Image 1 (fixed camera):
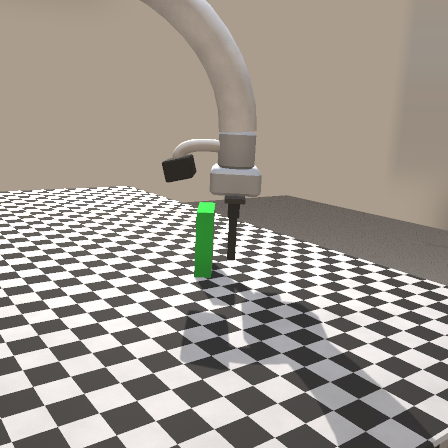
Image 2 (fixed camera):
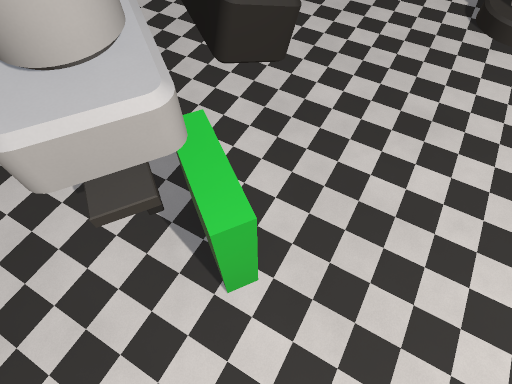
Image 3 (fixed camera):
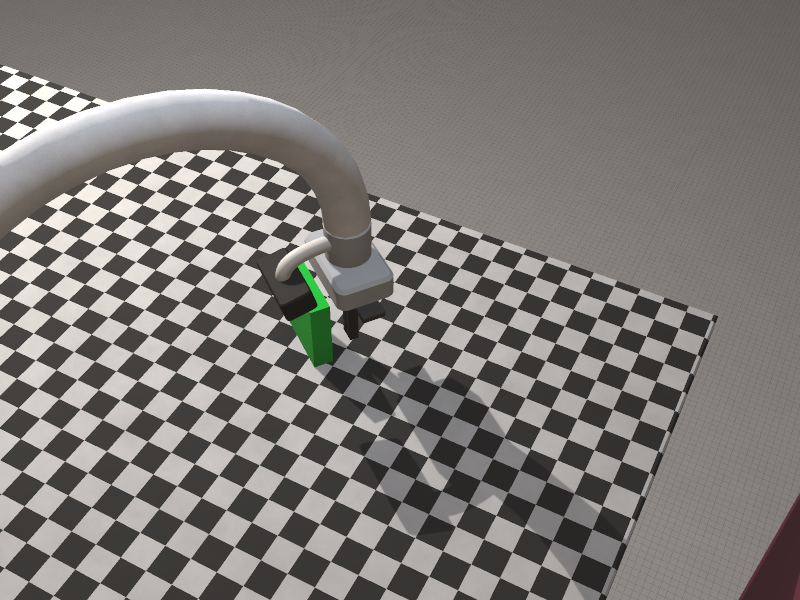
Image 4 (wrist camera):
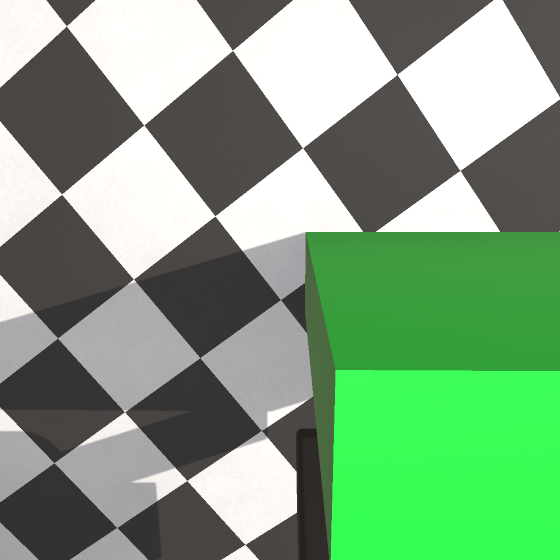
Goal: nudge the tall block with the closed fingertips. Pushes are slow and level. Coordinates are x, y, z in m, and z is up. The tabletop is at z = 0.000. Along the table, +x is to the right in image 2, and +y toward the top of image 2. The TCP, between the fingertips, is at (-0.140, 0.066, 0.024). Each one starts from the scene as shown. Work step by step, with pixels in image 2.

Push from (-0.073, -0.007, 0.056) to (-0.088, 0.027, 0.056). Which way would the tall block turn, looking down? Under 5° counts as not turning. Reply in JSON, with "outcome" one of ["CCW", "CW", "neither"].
Center of mass: (216, 207)
Path: (263, 312) to (231, 237)
The line of the push goes through the center of mass.
That leaves almost no lever to turn it.
Answer: {"outcome": "neither"}

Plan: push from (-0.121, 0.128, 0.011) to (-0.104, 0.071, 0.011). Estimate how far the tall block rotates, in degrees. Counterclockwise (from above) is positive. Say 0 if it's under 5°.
Center of mass: (216, 207)
Path: (198, 141) to (214, 205)
The line of the push goes through the center of mass.
That leaves almost no lever to turn it.
Answer: 0

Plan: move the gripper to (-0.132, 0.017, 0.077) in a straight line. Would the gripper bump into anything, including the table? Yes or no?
Path of the gripper's tip: (154, 202) to (115, 236)
Height above the table: 0.024 m to 0.077 m
Nothing is in the way.
Answer: No

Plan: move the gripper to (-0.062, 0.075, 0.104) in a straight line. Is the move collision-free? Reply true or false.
Path of the gripper's tip: (154, 202) to (288, 84)
Height above the table: 0.024 m to 0.104 m
After 0.028 m, a finger hits the tall block at (186, 178).
Answer: false

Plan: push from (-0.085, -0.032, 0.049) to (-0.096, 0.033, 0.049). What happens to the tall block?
Center of mass: (216, 207)
Path: (233, 382) to (217, 232)
The line of the push goes through the center of mass.
That leaves almost no lever to turn it.
Answer: It slides along with almost no turn.

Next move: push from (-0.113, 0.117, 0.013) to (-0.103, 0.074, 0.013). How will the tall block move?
Center of mass: (216, 207)
Path: (207, 150) to (215, 199)
The line of the push goes through the center of mass.
That leaves almost no lever to turn it.
Answer: It slides along with almost no turn.

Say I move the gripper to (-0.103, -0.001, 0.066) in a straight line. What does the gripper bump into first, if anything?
Path of the gripper's tip: (154, 202) to (188, 290)
Height above the table: 0.024 m to 0.066 m
Nothing is in the way.
Answer: Nothing
